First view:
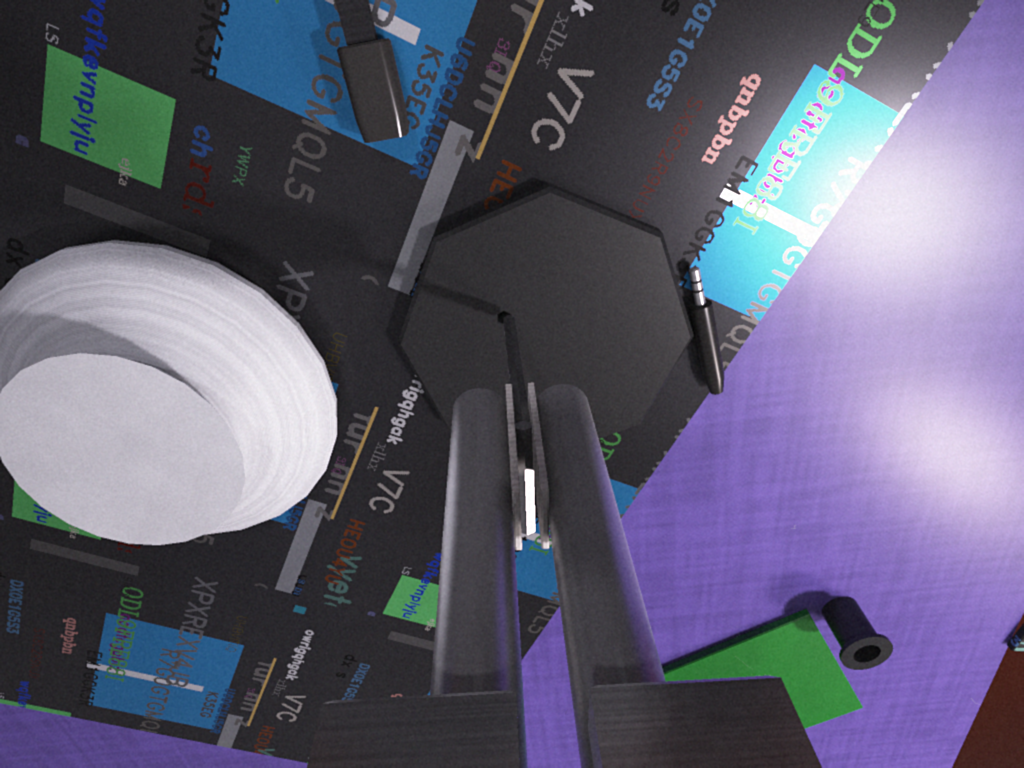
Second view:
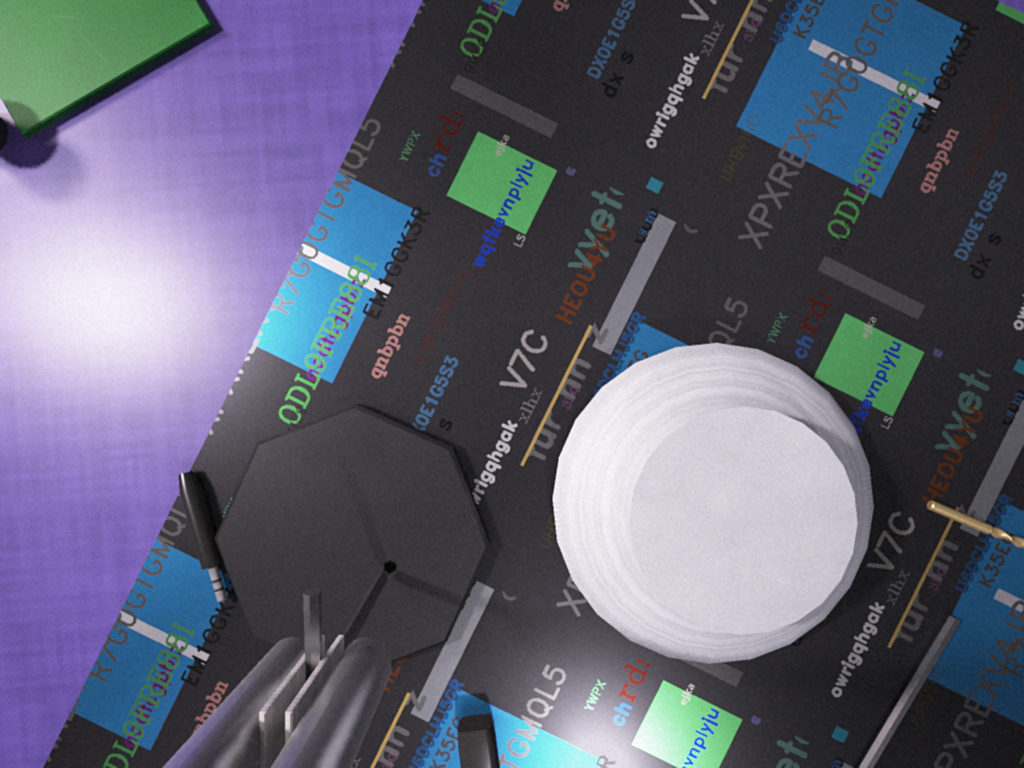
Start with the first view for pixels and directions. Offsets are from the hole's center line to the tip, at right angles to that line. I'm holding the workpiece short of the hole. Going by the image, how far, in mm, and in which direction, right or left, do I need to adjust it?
1.7 mm, left

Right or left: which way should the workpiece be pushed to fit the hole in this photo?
It should be pushed to the left.

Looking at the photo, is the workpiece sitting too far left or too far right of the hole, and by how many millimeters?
Too far right, 1.7 mm

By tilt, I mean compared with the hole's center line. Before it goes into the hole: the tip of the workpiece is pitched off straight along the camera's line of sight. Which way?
Away from the lens

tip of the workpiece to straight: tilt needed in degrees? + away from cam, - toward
-4.7°

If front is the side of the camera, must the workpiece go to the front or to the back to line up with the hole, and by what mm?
To the back, 1.6 mm.

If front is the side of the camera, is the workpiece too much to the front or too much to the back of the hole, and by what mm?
Too much to the front, 1.6 mm.

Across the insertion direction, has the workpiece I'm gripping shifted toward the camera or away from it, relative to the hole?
It has shifted toward the camera.
